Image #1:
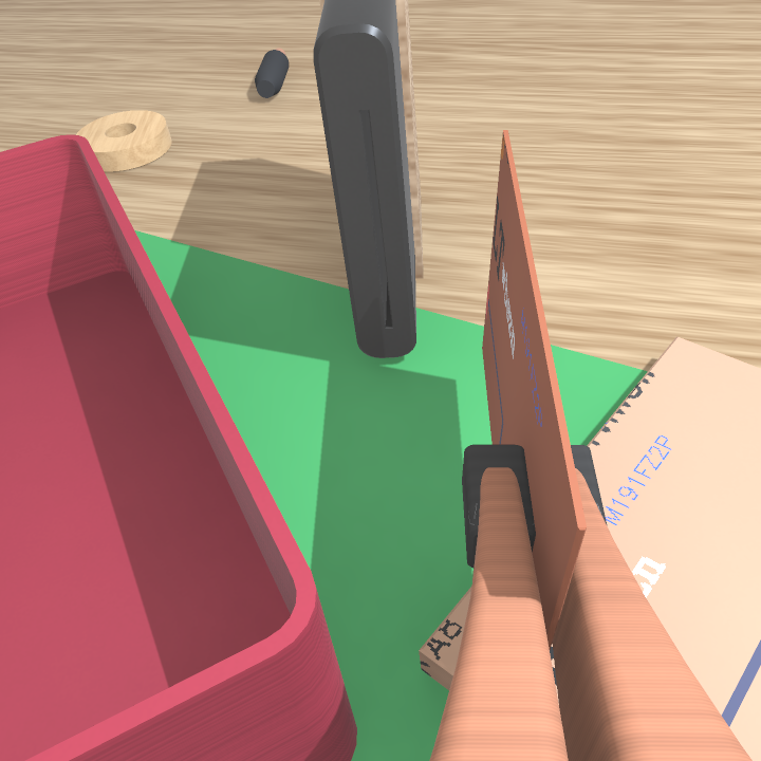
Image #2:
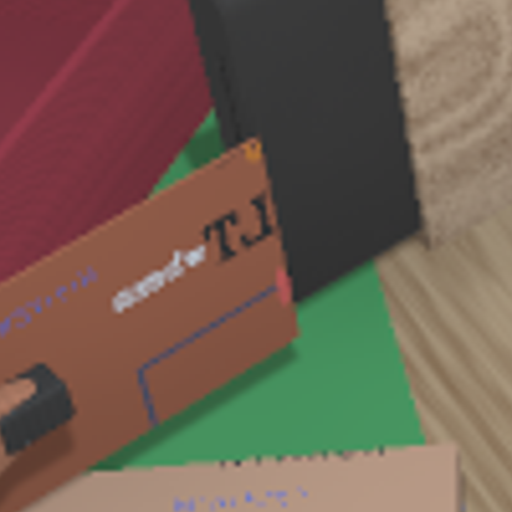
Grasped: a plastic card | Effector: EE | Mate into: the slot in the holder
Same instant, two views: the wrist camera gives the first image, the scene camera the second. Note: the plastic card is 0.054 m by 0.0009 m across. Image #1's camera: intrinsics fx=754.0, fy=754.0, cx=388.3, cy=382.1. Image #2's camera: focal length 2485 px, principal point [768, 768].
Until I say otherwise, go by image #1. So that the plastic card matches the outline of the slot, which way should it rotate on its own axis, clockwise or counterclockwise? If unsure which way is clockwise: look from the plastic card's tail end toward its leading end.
counterclockwise

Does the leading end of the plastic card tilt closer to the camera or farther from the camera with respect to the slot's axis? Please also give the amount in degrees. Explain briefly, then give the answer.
Leading end at [493, 251]
50 mm back along its center line: [518, 434]
If it were straight, that would be at [519, 429]
The difference has a component of 4.5 px farther from the camera
At about 4.18 px/mm, that's 4.5 / 4.18 = 1.1 mm
Its tail end leans asin(1.1 / 50) = 1° that way, so its leading end points closer to the camera
So: closer, 1°

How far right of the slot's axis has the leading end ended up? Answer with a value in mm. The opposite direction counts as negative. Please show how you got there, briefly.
Leading end at [493, 251], slot at [378, 231]
Gap along the axis ≈ 9.2 mm
Pushed straight in, it lands at [489, 227]
Its miss has a component of 111.8 px right
Scale that way ≈ 4.61 px/mm
Offset = 111.8 / 4.61 = 24.3 mm
So: 24.3
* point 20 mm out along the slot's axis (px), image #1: [375, 287]
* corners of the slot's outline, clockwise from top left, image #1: [360, 115], [368, 114], [391, 325], [385, 325]
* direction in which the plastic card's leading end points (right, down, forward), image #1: [0.02, -0.71, 0.70]
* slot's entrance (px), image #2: [244, 165]
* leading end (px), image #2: [279, 240]
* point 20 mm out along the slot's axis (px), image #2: [166, 208]
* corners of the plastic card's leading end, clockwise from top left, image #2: [258, 141], [260, 143], [299, 331], [297, 329]
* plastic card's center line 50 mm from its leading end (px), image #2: [76, 362]
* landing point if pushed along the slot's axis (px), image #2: [315, 219]

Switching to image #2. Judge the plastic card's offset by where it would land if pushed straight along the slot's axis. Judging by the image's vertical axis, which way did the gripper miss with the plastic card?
Down
